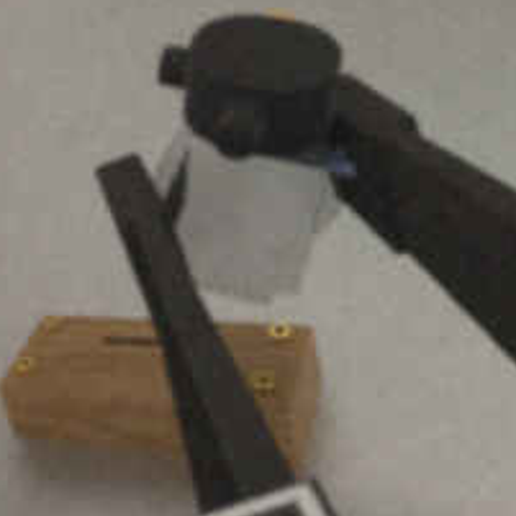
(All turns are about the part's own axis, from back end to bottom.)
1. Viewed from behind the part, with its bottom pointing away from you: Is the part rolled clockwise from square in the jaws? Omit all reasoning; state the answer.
yes
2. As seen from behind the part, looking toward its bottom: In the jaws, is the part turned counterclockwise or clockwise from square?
clockwise
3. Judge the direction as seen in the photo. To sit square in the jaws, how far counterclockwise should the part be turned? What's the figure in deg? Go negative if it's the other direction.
34
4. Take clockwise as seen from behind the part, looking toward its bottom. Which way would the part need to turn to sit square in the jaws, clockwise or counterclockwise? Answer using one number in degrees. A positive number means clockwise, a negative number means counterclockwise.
-34
